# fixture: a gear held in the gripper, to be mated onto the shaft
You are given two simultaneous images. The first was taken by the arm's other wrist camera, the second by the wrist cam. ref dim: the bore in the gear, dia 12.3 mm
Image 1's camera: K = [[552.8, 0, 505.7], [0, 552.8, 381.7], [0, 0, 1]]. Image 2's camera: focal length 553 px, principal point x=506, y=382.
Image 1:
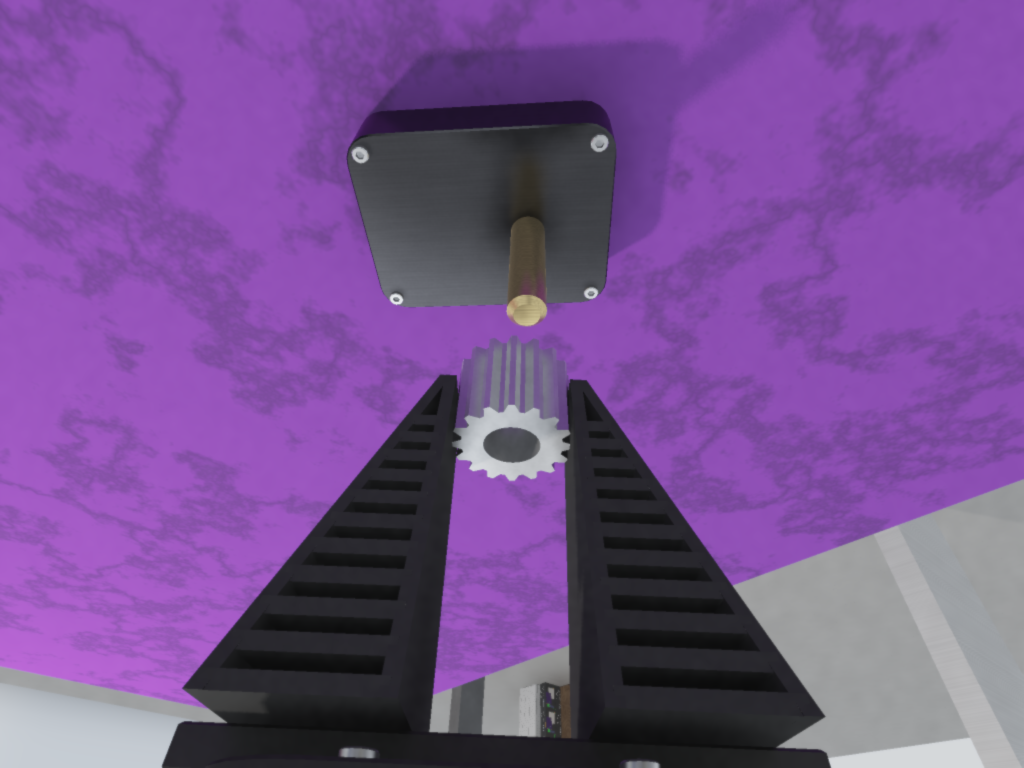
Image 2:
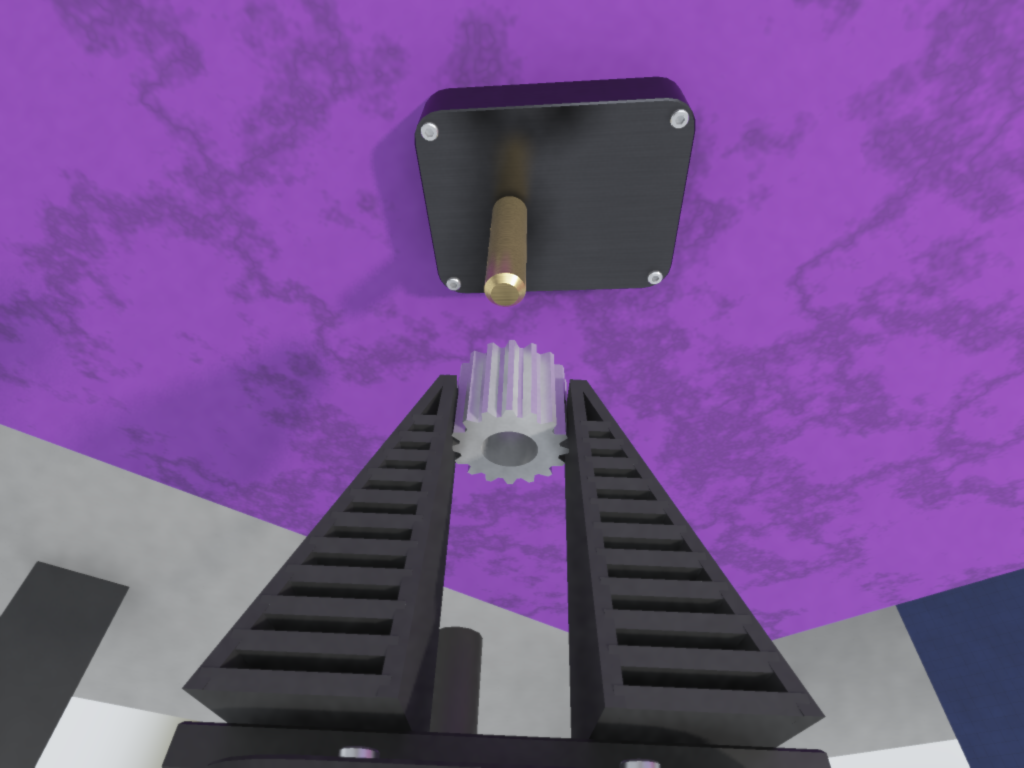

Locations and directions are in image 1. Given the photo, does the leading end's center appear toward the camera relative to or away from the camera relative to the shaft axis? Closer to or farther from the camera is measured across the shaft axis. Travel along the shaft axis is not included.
toward
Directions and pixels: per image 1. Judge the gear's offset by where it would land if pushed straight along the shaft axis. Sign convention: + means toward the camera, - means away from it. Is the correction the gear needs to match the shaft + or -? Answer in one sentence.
The correction is -.
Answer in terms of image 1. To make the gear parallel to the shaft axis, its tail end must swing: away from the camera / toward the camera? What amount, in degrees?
0°
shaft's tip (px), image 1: x=526, y=315
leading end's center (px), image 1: x=514, y=376
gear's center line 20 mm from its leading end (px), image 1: x=511, y=442
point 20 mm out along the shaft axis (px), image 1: x=525, y=364
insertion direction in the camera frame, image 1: [0.03, -0.71, 0.70]
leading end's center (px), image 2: x=512, y=380
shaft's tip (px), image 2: x=504, y=294
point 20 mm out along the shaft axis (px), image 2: x=501, y=343
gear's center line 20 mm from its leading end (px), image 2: x=509, y=446
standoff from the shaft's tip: 28.6 mm
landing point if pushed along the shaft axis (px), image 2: x=515, y=307
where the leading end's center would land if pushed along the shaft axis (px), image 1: x=516, y=303
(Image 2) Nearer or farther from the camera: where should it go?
nearer
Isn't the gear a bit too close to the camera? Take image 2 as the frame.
No
